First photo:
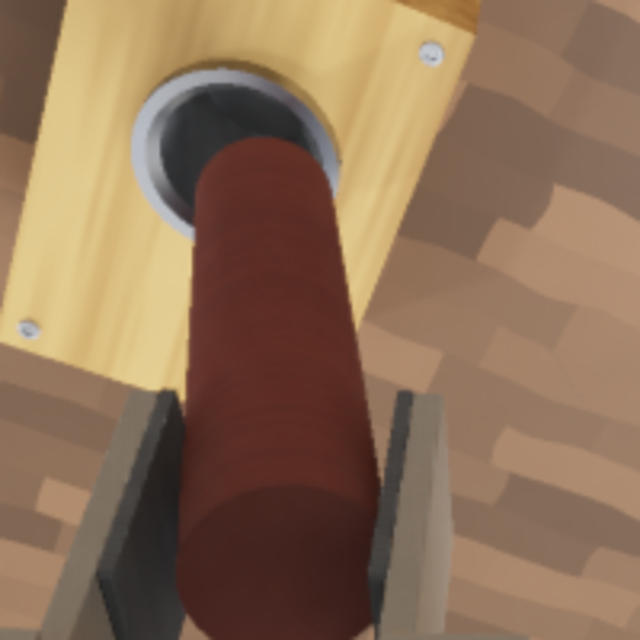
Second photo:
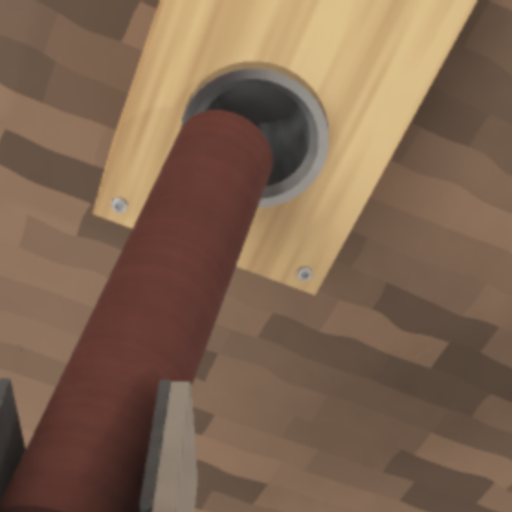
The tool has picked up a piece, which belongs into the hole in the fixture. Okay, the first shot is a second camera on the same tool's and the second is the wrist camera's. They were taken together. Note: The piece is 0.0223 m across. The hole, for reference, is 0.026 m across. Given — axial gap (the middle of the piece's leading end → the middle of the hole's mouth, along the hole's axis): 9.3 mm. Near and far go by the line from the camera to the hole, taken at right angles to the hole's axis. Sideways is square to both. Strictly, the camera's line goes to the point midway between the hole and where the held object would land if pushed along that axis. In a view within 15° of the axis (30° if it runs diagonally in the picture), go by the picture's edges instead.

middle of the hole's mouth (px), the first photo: (235, 166)
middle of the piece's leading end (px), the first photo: (265, 202)
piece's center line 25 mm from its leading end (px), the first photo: (268, 263)
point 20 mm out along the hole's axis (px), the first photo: (211, 227)
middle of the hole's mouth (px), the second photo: (254, 141)
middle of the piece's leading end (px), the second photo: (224, 154)
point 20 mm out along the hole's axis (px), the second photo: (251, 184)
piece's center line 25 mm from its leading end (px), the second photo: (194, 224)
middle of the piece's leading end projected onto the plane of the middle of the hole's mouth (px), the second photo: (226, 134)
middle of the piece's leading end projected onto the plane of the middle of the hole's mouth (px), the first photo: (274, 175)
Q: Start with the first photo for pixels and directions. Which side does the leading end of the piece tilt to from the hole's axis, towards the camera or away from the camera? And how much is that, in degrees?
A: 12° away
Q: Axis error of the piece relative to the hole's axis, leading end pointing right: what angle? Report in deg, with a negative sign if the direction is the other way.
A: -7
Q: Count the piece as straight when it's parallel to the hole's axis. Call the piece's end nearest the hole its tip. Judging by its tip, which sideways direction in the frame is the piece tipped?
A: Left
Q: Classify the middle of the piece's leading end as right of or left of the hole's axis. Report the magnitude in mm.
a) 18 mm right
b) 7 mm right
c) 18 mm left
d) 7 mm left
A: b
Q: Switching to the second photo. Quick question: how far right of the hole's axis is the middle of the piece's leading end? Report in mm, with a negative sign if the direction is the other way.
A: -7
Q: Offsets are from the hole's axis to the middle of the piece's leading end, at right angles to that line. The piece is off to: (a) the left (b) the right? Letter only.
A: a
